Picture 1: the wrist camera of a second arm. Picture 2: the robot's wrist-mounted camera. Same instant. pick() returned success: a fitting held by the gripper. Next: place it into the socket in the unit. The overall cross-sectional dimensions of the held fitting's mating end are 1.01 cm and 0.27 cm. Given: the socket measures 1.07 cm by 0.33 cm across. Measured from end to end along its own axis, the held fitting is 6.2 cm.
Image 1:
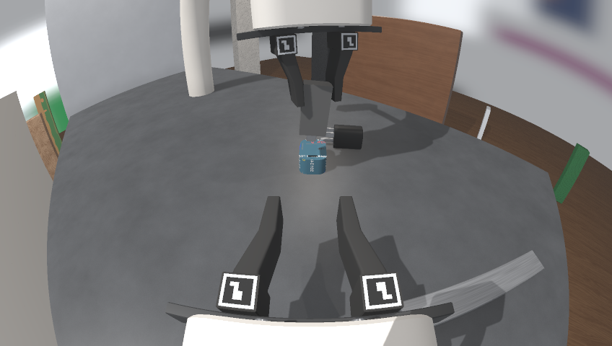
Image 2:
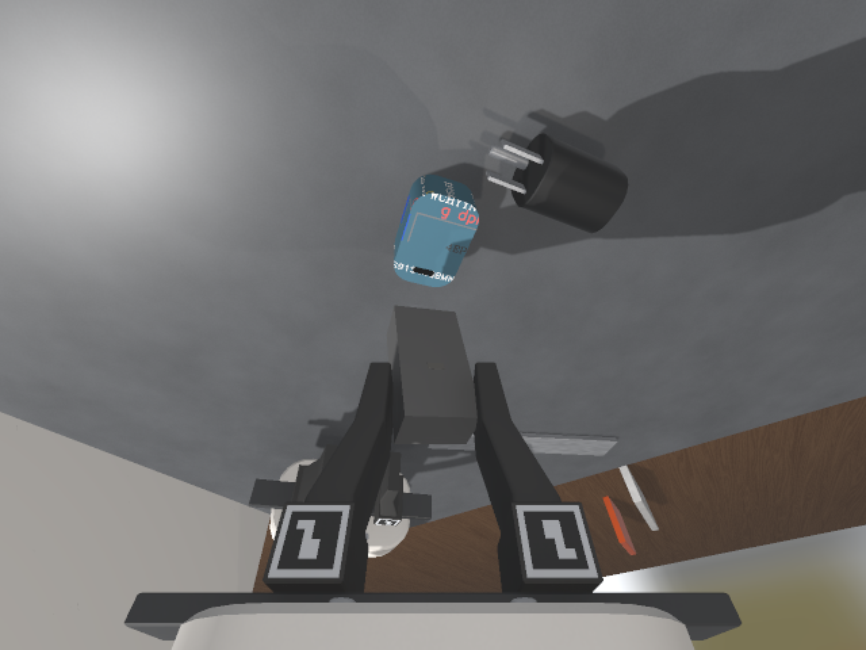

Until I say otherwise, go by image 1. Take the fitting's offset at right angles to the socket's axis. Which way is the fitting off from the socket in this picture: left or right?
left
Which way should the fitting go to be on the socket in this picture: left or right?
right
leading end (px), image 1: [310, 140]
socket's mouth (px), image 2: [423, 271]
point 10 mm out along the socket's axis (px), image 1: [312, 148]
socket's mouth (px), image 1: [312, 156]
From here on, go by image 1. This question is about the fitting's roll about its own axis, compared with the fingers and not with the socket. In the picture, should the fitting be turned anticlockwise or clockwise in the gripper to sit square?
anticlockwise
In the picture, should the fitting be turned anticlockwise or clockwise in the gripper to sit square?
anticlockwise
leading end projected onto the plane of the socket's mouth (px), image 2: [416, 278]
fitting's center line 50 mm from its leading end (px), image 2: [432, 401]
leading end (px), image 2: [417, 306]
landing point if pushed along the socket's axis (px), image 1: [310, 158]
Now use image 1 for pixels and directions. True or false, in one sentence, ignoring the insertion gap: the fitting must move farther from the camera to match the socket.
True, it must move farther from the camera.
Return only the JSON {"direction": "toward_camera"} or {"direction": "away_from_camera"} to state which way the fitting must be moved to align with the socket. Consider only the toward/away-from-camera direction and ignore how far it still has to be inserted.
{"direction": "away_from_camera"}
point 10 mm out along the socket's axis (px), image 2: [424, 284]
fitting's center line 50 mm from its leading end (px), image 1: [316, 94]
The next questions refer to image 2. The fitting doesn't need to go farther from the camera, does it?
No, it doesn't.
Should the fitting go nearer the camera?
Yes
